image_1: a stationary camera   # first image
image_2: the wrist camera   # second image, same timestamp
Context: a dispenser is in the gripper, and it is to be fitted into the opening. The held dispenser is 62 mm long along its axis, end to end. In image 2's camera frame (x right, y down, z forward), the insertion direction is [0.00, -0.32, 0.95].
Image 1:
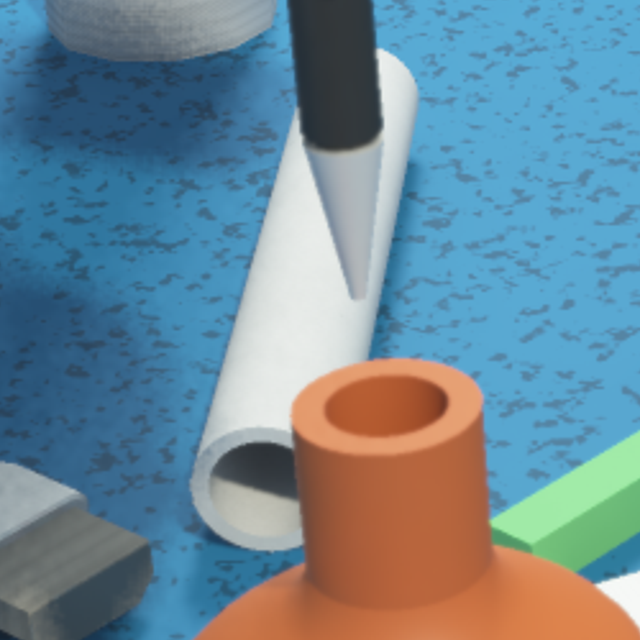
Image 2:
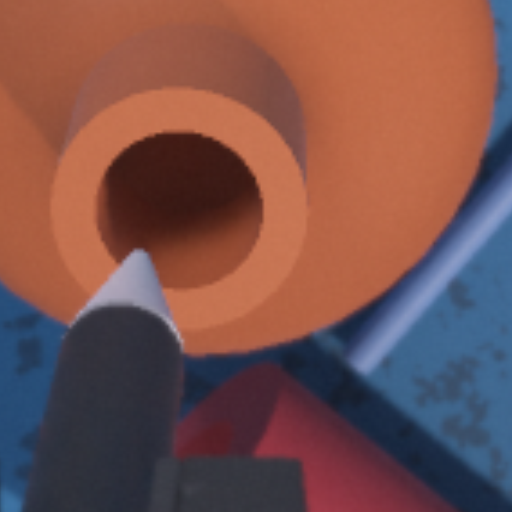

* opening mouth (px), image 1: (386, 405)
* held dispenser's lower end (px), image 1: (358, 296)
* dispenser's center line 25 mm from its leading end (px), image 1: (334, 49)
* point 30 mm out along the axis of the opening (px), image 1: (361, 116)
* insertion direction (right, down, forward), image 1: [-0.02, 0.87, 0.49]
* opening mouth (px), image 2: (179, 211)
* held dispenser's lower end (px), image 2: (139, 260)
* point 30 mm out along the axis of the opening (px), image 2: (157, 381)
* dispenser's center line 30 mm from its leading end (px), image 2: (105, 454)
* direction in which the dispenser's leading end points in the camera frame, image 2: [0.01, -0.32, 0.95]
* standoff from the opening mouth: 11.1 mm
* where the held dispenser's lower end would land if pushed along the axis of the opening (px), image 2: (148, 204)
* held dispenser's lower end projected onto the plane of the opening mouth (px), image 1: (367, 399)
